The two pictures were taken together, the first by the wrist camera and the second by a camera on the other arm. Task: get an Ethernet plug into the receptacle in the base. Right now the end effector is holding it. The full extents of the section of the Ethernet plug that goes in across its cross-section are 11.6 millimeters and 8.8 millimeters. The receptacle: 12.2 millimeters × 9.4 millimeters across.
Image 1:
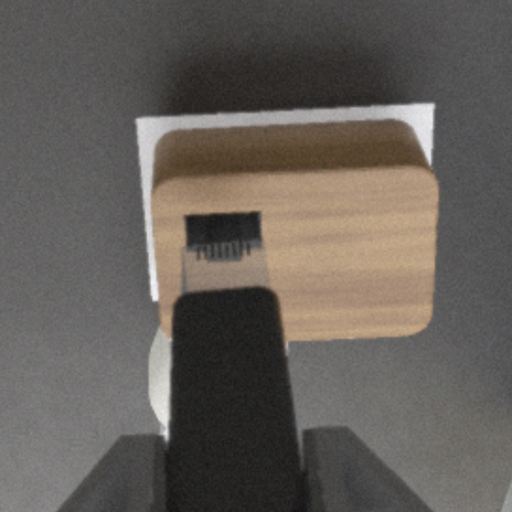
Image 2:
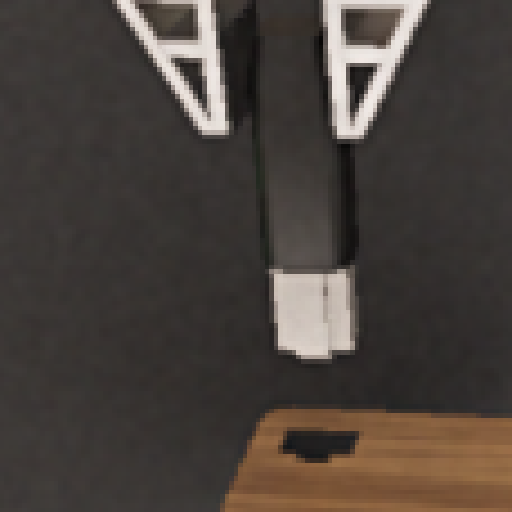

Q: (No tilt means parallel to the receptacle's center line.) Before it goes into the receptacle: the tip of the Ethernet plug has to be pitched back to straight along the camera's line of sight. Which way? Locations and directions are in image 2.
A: Away from the lens
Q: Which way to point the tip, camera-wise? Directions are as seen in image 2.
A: Away from the camera.
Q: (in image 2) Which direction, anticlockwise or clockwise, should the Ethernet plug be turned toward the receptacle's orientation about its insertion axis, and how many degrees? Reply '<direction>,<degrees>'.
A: clockwise,3
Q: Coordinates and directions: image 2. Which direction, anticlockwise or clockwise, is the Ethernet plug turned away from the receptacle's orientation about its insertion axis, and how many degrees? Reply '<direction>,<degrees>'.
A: anticlockwise,3
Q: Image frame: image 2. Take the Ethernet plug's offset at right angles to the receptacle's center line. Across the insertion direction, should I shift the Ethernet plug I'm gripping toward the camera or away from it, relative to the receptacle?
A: I should shift it toward the camera.
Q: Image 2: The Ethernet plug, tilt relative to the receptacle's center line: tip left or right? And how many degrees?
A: left, 1°
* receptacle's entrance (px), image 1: [223, 231]
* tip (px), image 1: [225, 262]
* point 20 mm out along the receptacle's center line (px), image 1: [227, 311]
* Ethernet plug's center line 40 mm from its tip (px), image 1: [235, 474]
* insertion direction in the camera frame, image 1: [0.00, -0.41, 0.91]
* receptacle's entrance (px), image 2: [319, 441]
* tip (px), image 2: [319, 341]
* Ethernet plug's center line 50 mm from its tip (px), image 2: [295, 41]
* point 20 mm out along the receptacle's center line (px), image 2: [309, 335]
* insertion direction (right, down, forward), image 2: [0.01, 0.86, 0.52]
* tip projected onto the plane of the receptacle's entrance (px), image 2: [326, 424]
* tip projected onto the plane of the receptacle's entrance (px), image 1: [222, 202]
